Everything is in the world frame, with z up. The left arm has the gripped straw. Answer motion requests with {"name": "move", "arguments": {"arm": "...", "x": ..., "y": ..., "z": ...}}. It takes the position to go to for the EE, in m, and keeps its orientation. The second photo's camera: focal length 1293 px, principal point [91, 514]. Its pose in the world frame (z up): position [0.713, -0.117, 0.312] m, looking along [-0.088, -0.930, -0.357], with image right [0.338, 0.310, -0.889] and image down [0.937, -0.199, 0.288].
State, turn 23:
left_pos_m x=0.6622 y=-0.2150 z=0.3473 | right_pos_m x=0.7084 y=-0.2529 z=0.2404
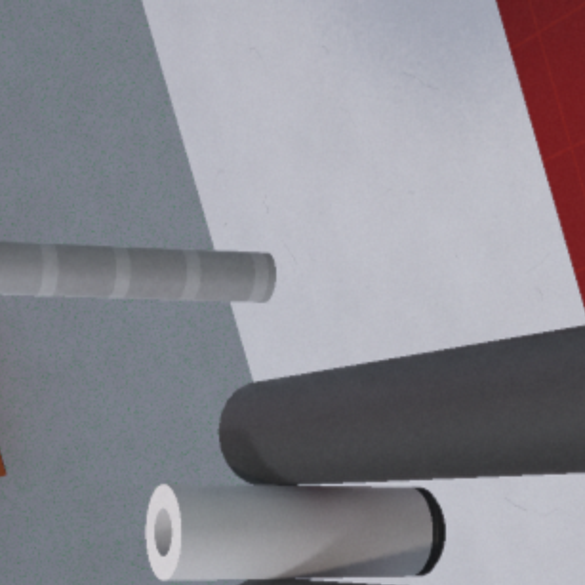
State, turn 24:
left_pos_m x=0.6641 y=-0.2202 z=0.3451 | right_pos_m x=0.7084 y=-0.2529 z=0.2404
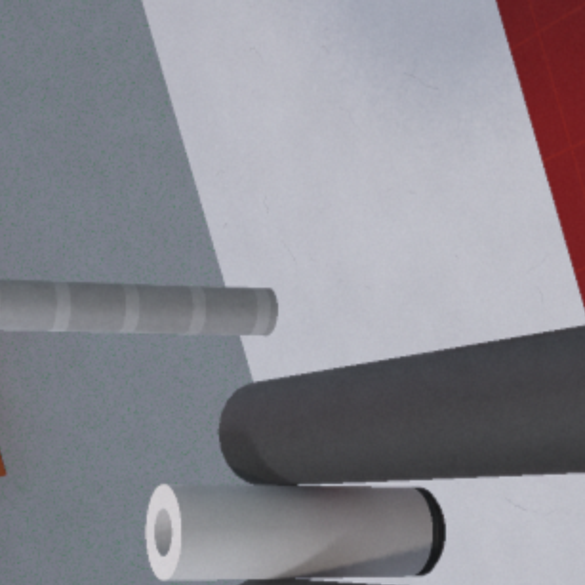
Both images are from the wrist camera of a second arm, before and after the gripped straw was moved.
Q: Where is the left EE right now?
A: x=0.6641 y=-0.2202 z=0.3451
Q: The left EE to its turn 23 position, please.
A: {"name": "move", "arguments": {"arm": "left", "x": 0.6622, "y": -0.2150, "z": 0.3473}}
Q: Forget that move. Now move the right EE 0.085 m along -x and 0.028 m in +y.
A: {"name": "move", "arguments": {"arm": "right", "x": 0.6234, "y": -0.2249, "z": 0.2404}}
